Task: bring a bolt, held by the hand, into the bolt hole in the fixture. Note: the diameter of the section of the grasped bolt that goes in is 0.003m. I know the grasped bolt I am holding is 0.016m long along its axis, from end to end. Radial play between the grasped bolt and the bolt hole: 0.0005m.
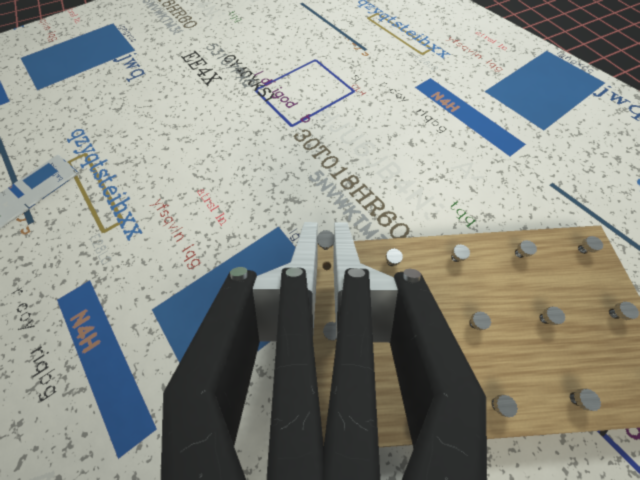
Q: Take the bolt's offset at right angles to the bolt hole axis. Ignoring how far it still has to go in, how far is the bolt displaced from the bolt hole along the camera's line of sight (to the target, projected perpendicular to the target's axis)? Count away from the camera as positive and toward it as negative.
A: +5.3 mm
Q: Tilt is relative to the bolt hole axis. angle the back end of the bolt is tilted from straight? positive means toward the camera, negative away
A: +13°
